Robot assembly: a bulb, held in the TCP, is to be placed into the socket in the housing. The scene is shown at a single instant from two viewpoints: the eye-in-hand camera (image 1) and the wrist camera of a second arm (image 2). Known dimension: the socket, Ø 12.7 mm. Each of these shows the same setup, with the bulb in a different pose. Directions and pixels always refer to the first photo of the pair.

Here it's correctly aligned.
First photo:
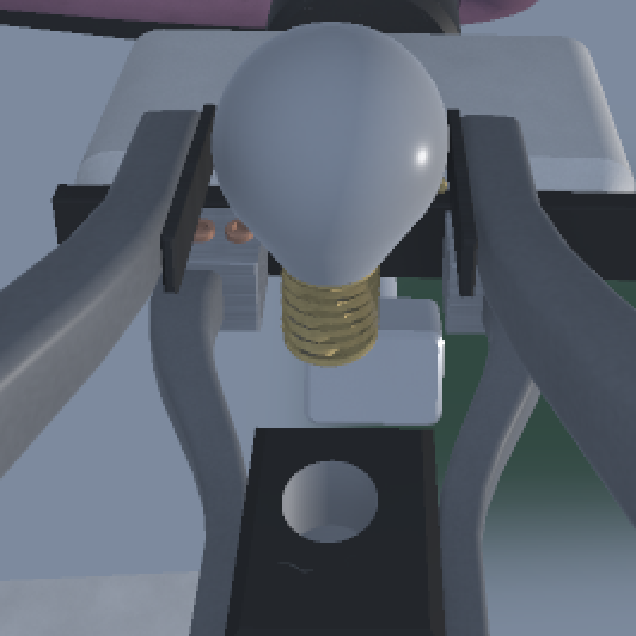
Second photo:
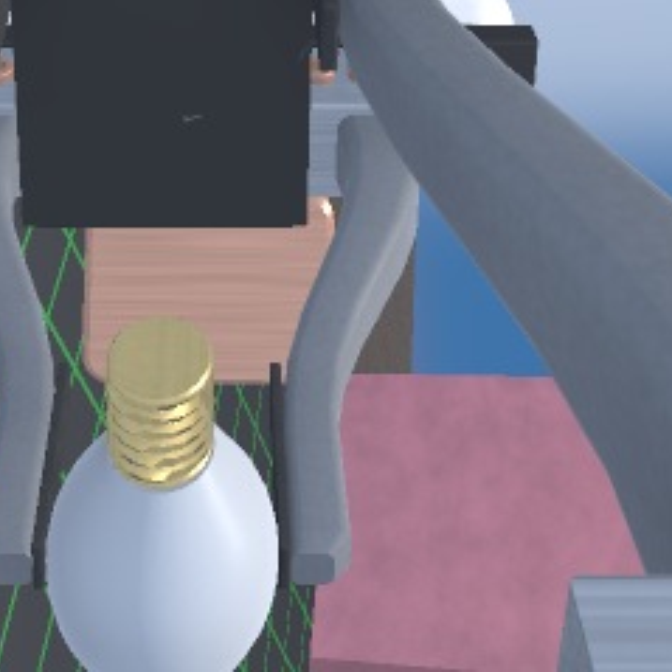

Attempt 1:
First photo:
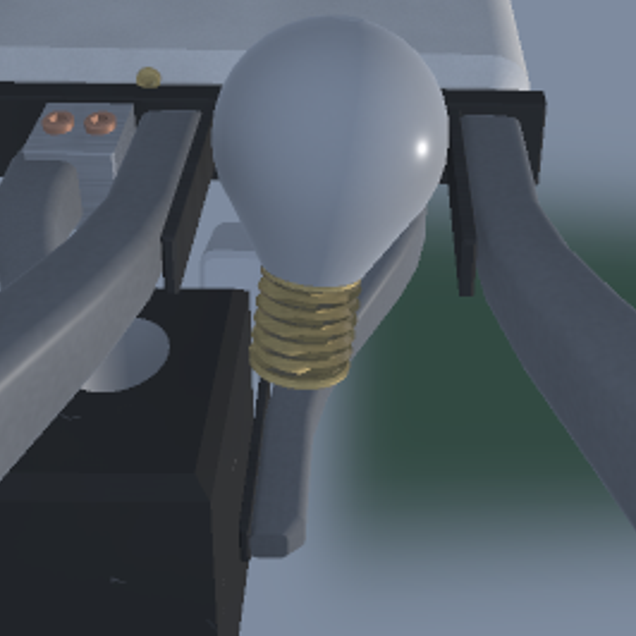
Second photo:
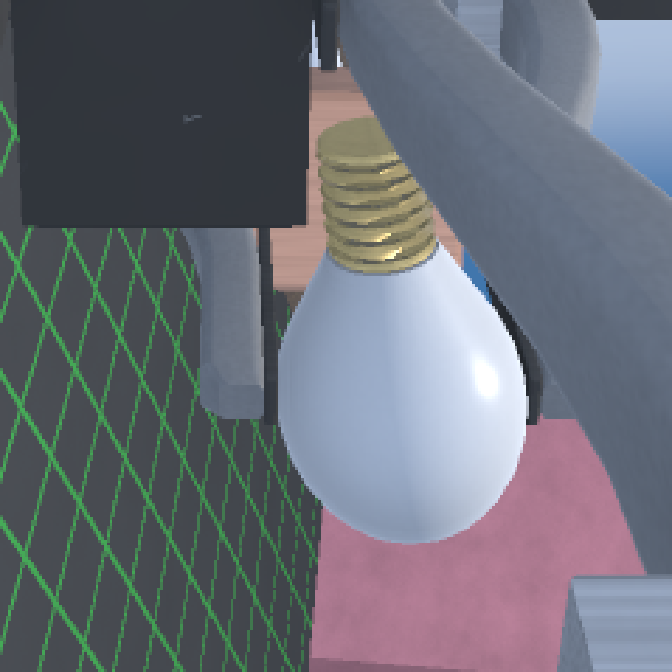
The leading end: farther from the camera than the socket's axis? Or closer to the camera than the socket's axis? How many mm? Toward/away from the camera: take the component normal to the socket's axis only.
closer, 10 mm
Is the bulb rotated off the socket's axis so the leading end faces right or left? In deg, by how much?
left, 10 degrees
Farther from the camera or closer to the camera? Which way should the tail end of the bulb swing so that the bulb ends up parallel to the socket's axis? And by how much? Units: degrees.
closer, 15 degrees
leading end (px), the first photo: (298, 365)
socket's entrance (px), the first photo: (115, 352)
